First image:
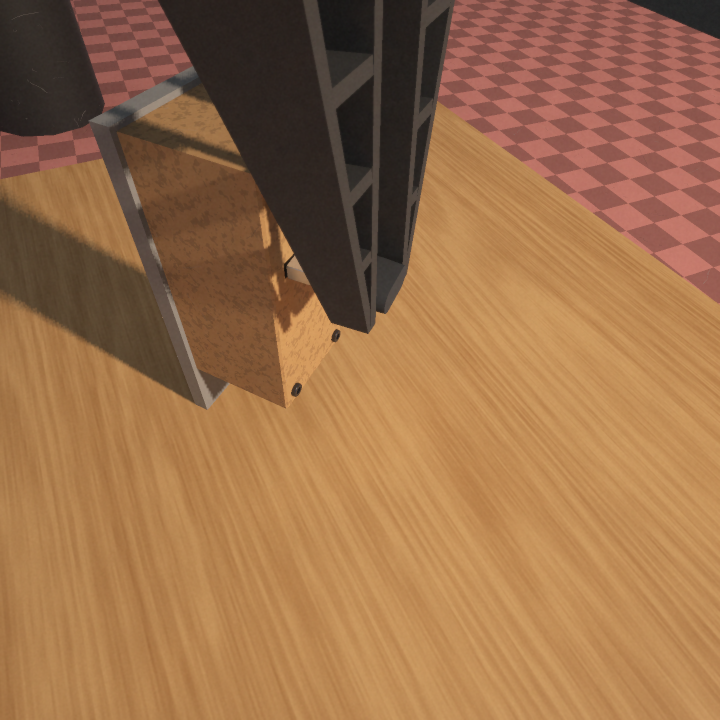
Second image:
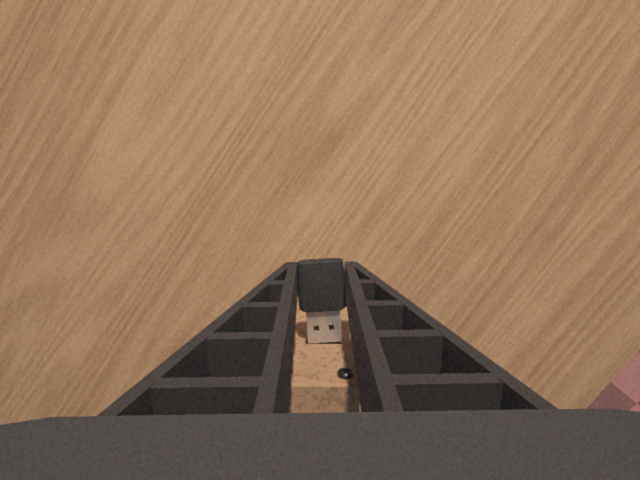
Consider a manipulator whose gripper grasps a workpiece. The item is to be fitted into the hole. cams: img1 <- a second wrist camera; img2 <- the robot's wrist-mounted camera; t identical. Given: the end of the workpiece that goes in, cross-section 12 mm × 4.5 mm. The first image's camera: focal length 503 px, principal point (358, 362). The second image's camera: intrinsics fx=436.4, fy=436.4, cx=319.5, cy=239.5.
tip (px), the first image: (296, 258)
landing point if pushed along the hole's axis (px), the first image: (295, 258)
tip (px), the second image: (324, 340)
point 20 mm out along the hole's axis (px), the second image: (323, 287)
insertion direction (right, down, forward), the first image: [-0.89, -0.36, 0.26]
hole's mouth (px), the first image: (296, 258)
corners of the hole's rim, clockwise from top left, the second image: (306, 338), (341, 338), (341, 344), (305, 343)
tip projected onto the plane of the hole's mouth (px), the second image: (324, 341)
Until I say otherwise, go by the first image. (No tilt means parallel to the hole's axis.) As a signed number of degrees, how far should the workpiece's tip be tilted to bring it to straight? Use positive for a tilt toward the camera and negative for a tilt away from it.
-2°
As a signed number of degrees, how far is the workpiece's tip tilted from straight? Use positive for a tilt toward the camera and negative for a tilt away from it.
+2°
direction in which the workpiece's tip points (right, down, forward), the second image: [0.06, 0.98, 0.17]
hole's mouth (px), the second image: (323, 341)
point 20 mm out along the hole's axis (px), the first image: (361, 282)
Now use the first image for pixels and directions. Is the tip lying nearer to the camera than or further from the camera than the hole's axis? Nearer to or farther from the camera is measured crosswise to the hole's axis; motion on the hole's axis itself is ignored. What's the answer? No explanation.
nearer
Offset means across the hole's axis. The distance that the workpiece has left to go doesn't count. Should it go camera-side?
No.
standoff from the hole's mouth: 0 mm
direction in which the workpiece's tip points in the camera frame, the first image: [-0.92, -0.32, 0.23]
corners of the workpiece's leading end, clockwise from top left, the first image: (306, 239), (307, 252), (287, 278), (285, 265)
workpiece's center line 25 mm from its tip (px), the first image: (381, 284)
